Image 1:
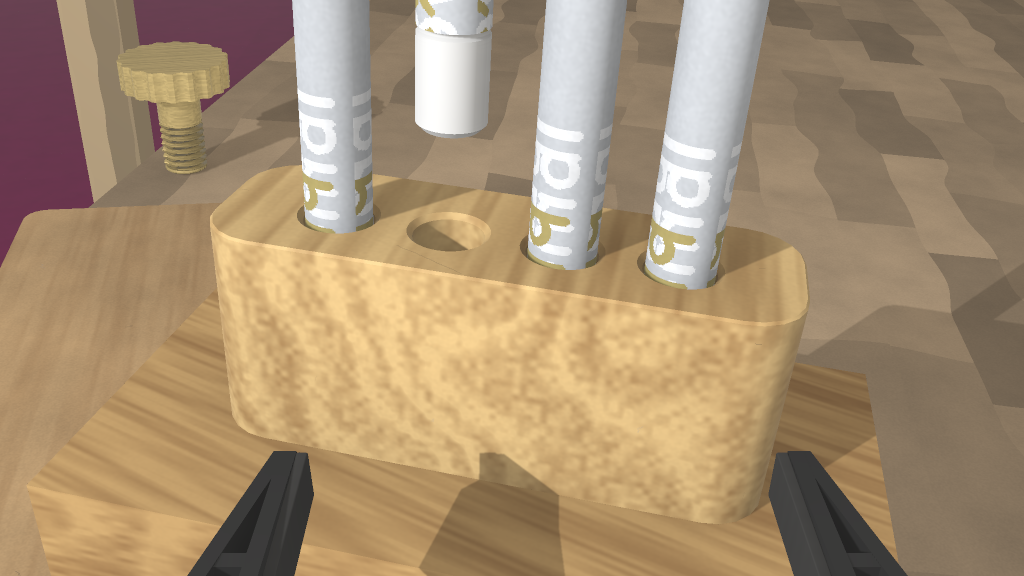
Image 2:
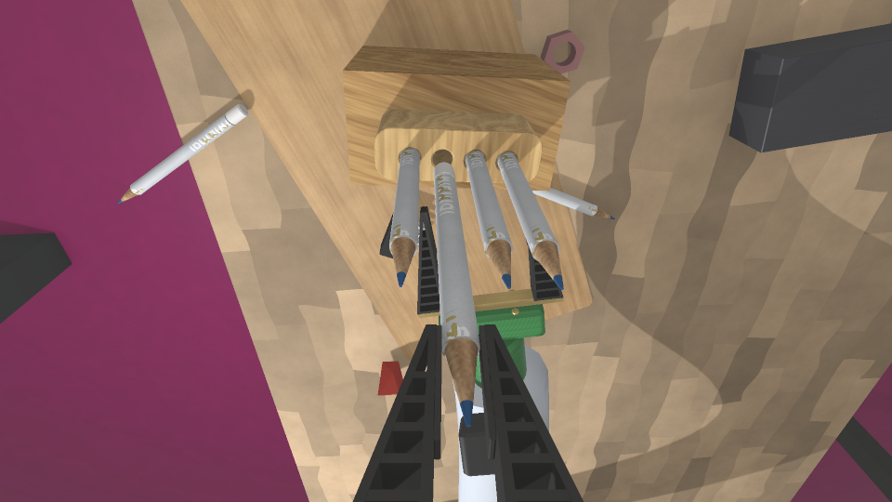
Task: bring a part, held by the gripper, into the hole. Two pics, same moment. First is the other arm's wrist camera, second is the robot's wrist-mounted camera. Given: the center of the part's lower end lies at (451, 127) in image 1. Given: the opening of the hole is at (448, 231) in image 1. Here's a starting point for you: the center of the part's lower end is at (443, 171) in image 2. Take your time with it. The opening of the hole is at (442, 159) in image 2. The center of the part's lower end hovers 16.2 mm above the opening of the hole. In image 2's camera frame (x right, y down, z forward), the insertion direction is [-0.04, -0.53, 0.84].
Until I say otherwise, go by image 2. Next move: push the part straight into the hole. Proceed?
Yes. It's lined up and straight, so slide it straight in.
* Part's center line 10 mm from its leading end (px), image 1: (453, 56)
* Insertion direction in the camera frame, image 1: [-0.06, 0.86, 0.51]
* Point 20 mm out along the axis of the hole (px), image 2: (444, 174)
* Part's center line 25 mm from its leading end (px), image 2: (445, 192)
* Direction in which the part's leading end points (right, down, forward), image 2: [-0.04, -0.53, 0.84]
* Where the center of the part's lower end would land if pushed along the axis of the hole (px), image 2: (442, 159)
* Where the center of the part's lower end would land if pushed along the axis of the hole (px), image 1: (448, 230)
